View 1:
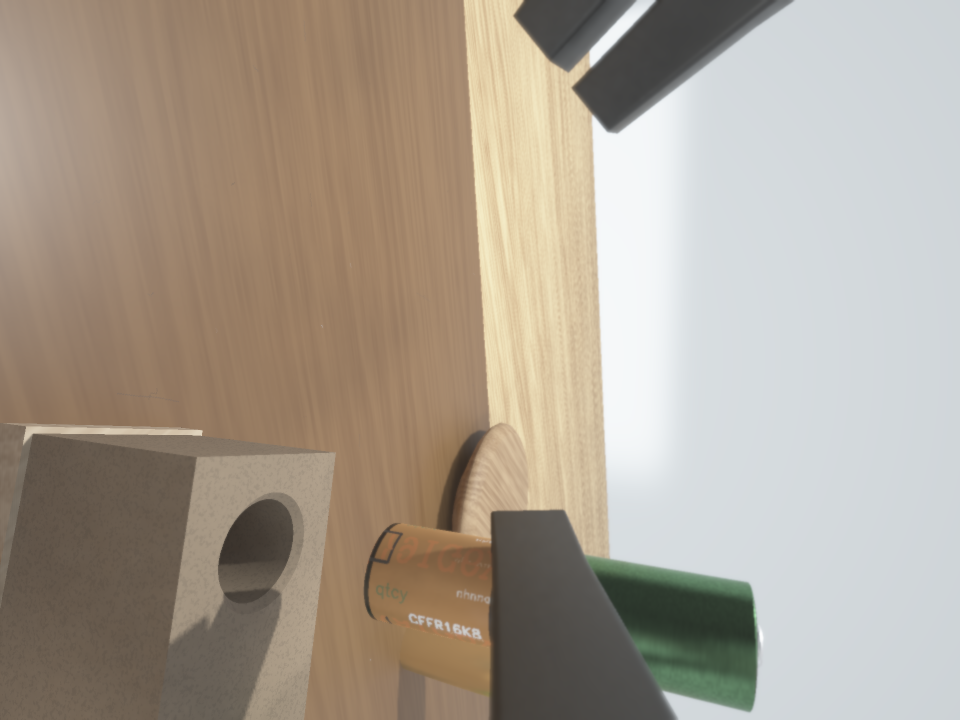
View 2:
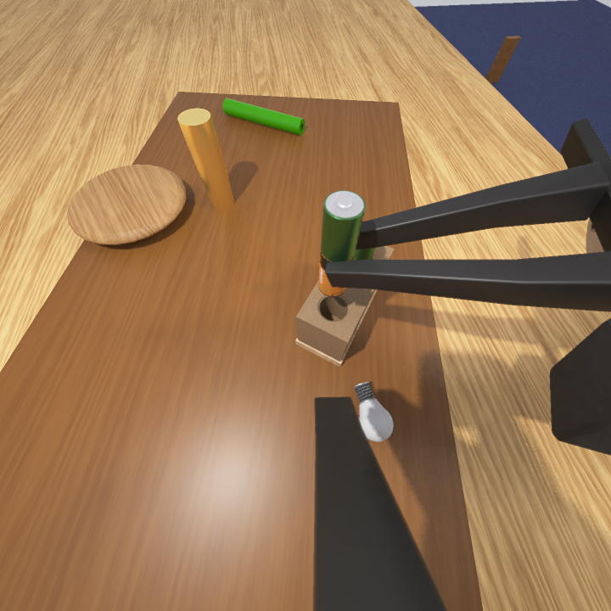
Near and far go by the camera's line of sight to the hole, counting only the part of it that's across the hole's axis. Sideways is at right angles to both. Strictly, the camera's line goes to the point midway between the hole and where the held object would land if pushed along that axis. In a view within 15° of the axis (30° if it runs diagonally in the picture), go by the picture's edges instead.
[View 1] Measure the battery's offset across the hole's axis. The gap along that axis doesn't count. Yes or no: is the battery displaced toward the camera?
No
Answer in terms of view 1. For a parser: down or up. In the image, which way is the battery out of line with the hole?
up
